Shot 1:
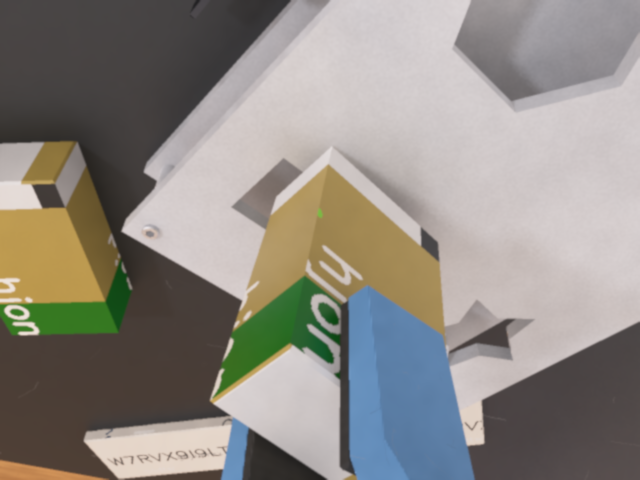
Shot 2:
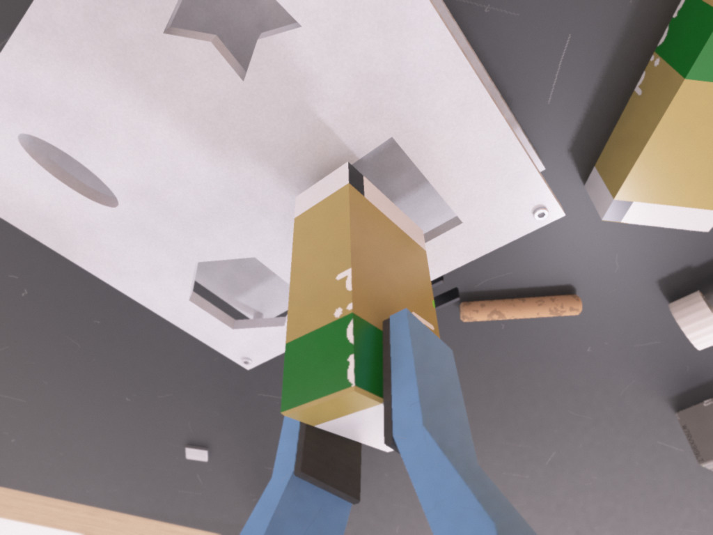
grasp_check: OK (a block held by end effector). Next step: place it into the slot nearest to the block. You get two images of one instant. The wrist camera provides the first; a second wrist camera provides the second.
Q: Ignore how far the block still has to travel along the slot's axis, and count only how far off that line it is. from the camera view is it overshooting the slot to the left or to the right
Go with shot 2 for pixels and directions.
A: to the left
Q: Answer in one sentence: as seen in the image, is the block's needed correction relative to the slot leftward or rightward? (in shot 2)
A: Its needed correction is rightward.
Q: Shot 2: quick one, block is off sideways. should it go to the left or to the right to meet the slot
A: to the right
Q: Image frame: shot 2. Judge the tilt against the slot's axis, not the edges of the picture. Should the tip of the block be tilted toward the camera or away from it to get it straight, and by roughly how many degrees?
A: Away from the camera, 8.3°
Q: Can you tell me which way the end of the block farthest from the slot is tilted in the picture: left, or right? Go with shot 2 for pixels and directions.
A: Right
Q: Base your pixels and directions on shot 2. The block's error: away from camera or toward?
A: Away from the camera.
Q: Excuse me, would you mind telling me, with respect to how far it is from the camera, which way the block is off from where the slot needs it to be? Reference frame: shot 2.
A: Too far from the camera
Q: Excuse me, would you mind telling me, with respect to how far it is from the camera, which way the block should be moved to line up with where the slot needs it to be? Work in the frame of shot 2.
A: Nearer the camera
